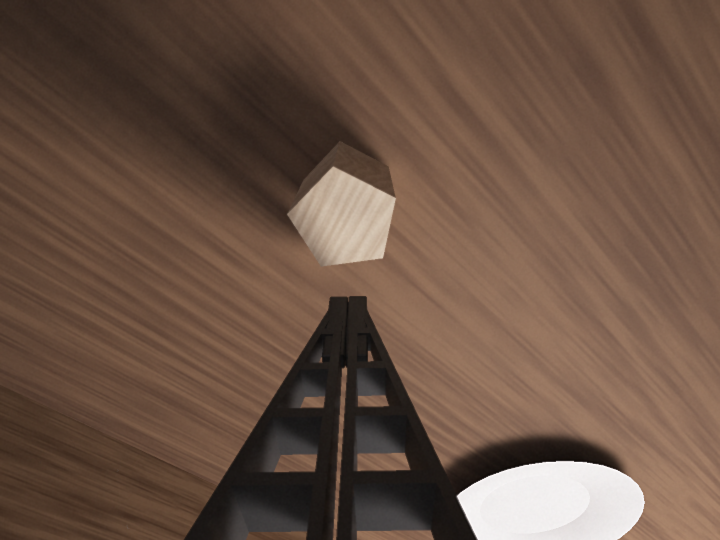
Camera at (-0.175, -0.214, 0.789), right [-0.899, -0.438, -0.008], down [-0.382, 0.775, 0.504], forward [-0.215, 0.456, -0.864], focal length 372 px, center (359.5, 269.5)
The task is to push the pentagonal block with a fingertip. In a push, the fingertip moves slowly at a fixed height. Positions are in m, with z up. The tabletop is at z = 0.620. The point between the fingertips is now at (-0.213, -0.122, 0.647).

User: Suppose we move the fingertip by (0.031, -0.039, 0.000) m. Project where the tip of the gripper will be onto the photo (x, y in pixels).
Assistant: (318, 201)

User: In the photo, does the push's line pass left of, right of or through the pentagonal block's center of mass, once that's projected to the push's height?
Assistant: Left of it

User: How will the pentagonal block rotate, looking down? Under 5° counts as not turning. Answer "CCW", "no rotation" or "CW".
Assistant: CW

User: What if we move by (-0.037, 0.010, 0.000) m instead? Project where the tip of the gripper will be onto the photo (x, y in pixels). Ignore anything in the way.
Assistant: (406, 343)

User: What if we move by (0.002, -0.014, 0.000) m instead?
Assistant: (358, 277)

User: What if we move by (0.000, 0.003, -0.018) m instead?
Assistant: (347, 286)
